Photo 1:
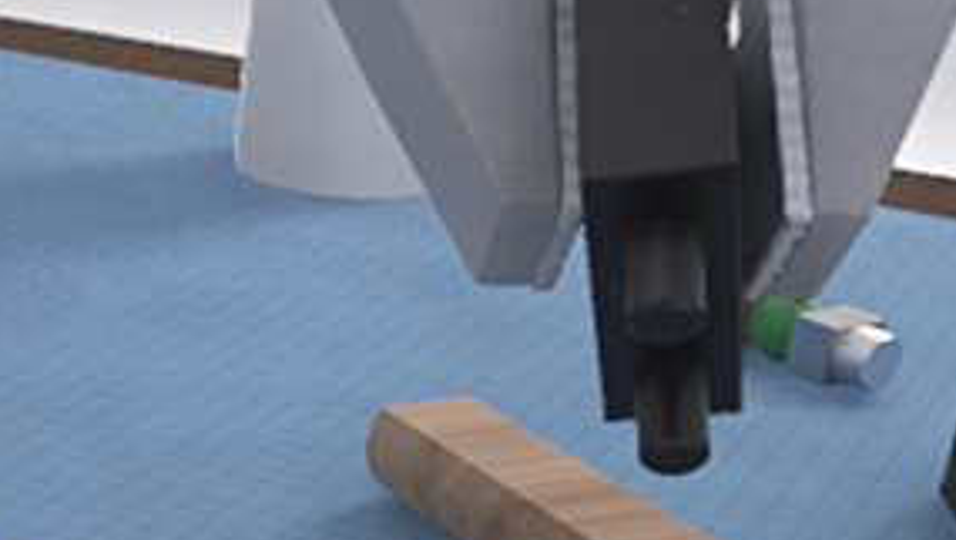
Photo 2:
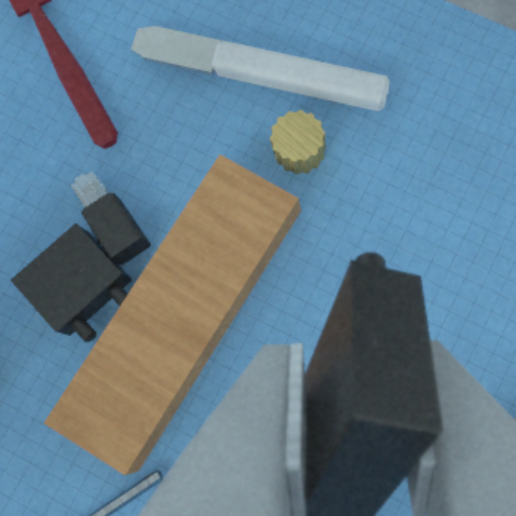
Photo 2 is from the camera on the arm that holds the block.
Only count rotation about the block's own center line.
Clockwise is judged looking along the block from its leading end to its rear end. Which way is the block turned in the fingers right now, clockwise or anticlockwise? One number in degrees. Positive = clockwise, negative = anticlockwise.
-17
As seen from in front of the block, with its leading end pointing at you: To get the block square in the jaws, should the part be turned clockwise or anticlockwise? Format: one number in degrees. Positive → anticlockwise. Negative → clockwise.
-17
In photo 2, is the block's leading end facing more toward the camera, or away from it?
Away
